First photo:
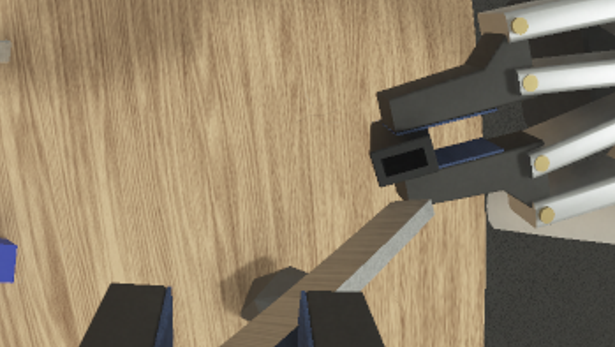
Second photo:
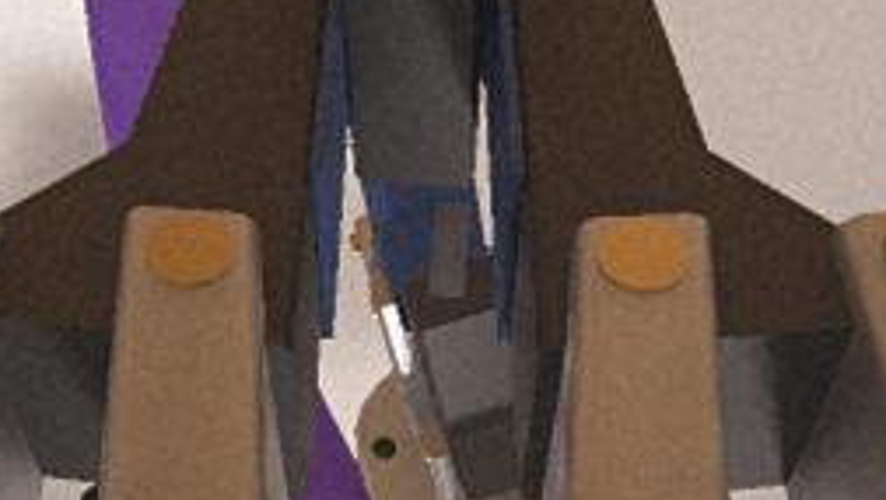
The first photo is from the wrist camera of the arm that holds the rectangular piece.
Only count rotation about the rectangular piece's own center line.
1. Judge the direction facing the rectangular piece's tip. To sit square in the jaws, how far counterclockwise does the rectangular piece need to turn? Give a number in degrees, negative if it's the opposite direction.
27
